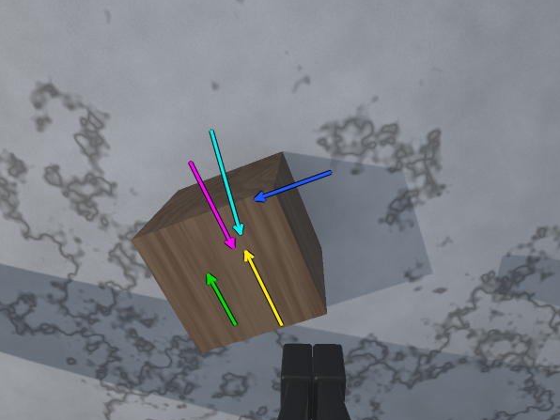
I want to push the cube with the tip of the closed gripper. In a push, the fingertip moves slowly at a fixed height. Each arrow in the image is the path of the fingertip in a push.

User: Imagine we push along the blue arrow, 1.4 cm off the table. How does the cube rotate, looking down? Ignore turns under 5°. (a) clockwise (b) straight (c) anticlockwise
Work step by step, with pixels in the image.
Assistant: The push goes from (330, 172) to (255, 199).
In the image, it goes mostly left.
The center of mass is at (244, 245). Projected to the push's height, it's at (249, 229).
The push's line passes above the center of mass.
Pushing left, above the center of mass, turns it counterclockwise.
Answer: c
